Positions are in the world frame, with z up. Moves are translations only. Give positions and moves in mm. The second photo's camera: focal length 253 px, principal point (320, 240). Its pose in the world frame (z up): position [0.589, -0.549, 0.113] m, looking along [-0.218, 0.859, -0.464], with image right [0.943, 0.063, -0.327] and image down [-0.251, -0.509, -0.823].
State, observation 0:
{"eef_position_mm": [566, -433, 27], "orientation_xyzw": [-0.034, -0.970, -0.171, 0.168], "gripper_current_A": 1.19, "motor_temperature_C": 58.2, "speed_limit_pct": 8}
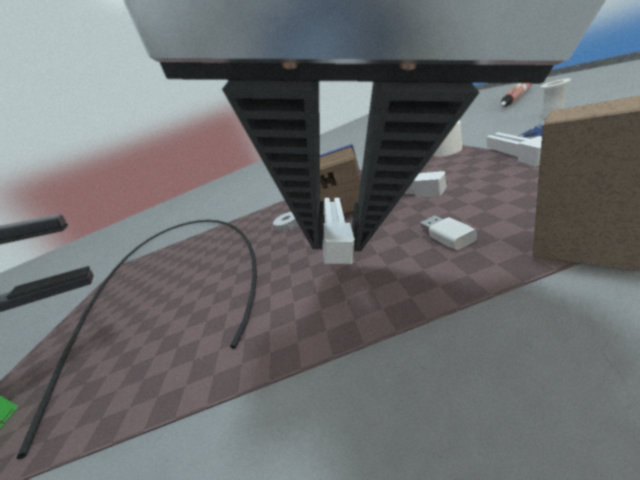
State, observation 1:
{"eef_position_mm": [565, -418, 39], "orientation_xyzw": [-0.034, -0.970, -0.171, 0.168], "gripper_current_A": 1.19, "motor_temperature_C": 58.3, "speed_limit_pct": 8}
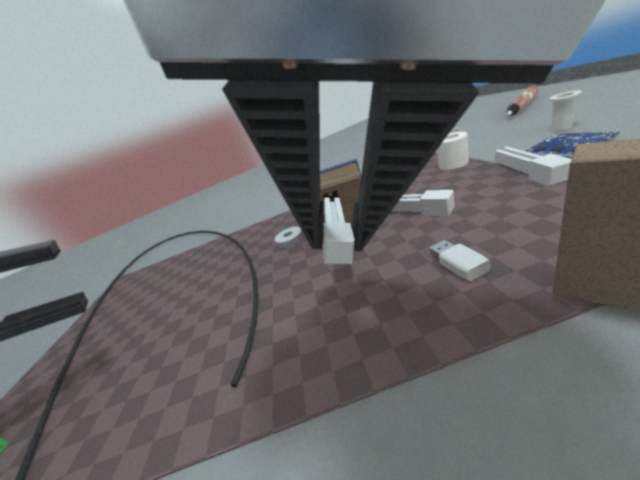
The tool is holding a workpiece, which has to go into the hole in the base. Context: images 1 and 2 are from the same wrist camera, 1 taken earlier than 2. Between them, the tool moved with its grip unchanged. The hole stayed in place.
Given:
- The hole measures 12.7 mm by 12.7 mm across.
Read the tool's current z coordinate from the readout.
39 mm
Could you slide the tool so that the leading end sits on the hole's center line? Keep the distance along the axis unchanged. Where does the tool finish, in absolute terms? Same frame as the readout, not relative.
[565, -418, 39]
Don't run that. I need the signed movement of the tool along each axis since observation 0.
[-1, 15, 12]
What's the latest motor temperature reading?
58.3 C
